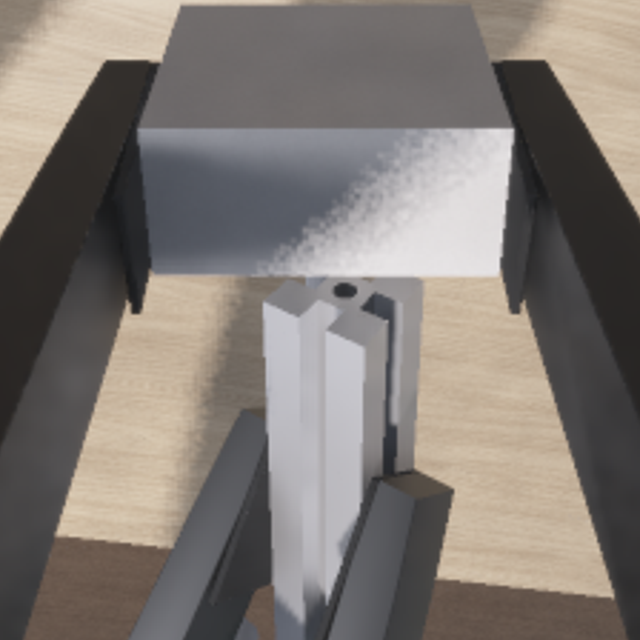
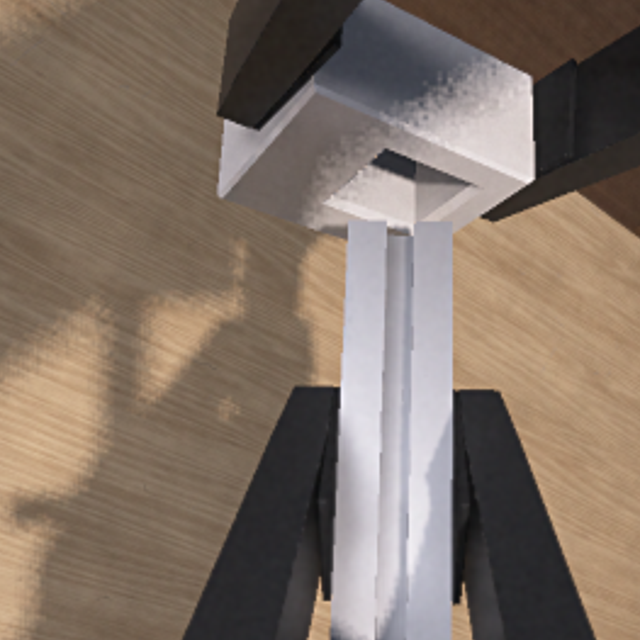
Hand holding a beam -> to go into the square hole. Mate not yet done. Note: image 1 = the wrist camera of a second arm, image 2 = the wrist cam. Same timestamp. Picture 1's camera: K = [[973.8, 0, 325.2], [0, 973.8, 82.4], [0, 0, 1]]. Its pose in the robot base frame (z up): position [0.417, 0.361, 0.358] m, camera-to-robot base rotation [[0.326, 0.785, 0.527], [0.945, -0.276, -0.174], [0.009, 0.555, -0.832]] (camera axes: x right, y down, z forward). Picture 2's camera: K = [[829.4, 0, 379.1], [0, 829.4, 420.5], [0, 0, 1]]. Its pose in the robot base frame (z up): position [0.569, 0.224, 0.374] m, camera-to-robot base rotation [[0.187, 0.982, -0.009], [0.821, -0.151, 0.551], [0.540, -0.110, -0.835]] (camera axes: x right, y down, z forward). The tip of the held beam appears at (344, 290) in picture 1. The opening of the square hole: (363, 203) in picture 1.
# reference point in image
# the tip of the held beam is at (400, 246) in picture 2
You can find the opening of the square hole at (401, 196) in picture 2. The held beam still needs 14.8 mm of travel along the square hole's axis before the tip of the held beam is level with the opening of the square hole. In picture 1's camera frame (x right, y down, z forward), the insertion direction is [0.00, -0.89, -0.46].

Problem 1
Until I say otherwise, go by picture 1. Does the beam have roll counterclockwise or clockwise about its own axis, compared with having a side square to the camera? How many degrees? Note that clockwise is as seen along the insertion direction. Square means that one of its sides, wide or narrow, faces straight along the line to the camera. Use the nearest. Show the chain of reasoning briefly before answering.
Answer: Across its tip, its midline runs from (296, 270) to (395, 312)
Square to the camera, that would run from (286, 289) to (403, 291)
So it's rolled about 32° counterclockwise
Answer: 32° counterclockwise
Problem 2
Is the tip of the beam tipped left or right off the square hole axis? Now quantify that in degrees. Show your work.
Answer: Tip at (344, 290)
50 mm back along its center line: (342, 494)
If it were straight, that would be at (342, 494)
The difference has a component of 0.0 px left
At about 5.15 px/mm, that's 0.0 / 5.15 = 0.0 mm
Its back end leans asin(0.0 / 50) = 0° that way
Answer: 0°
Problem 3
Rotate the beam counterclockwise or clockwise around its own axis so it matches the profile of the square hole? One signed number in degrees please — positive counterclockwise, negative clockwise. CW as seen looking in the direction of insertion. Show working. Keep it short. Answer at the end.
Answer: Across its tip, its midline runs from (296, 270) to (395, 312)
Matched to the square hole, that would run from (286, 290) to (403, 290)
So it's rolled about 33° counterclockwise
Answer: -33
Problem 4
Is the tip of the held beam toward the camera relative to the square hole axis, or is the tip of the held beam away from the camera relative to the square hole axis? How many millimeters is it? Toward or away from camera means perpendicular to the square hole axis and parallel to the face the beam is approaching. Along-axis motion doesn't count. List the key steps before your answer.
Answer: Picture 1: tip at (344, 290), square hole at (363, 203)
Picture 2: tip at (400, 246), square hole at (401, 196)
Let g be the gap along the axis, d the offset away from picture 1's camera, and s the offset to the right in picture 1
s ≈ -2.9 mm
In picture 1 it looks 14.8 mm out along the axis: 0.83 g - 0.56 d - 0.01 s = 14.8
In picture 2 it looks 9.8 mm out along the axis: 0.85 g + 0.45 d + 0.27 s = 9.8
Solving: g = 14.8 mm, d = -4.4 mm
Answer: 4.4 mm toward
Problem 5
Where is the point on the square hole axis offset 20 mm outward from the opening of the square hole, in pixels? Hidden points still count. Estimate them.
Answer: (361, 297)
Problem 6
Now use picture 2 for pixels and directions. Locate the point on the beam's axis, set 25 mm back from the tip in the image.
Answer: (397, 362)
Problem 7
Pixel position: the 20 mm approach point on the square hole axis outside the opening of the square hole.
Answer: (399, 281)
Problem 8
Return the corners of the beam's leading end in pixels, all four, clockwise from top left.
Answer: (348, 220), (453, 221), (446, 269), (353, 268)
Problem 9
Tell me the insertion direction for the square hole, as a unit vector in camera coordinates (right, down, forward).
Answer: [0.03, -0.96, 0.28]
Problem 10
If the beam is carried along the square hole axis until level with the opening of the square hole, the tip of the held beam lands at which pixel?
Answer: (401, 182)
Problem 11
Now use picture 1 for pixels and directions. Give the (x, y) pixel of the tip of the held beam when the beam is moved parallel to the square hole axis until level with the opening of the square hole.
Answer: (345, 219)
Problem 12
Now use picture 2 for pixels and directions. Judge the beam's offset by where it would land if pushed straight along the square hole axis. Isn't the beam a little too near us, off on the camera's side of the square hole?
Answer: Yes
